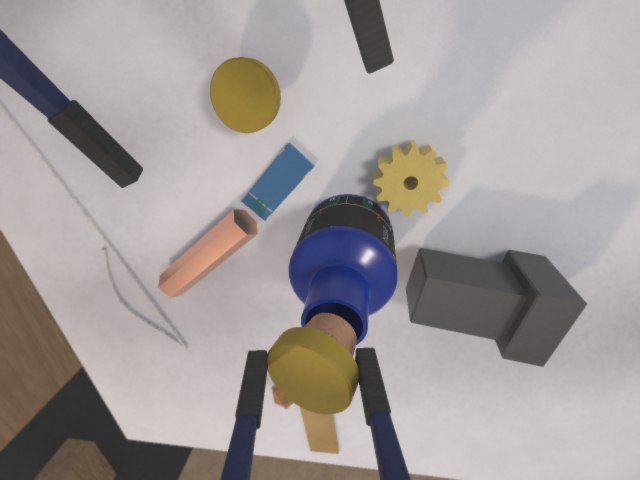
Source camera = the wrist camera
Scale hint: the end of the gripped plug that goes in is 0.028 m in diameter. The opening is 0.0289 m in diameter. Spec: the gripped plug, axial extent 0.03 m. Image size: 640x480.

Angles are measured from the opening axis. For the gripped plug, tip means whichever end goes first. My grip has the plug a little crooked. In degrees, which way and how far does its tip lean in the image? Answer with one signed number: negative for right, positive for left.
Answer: -15°
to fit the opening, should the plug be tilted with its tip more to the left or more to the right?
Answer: left
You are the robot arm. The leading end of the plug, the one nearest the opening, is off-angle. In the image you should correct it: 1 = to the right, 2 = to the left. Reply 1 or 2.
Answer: 2
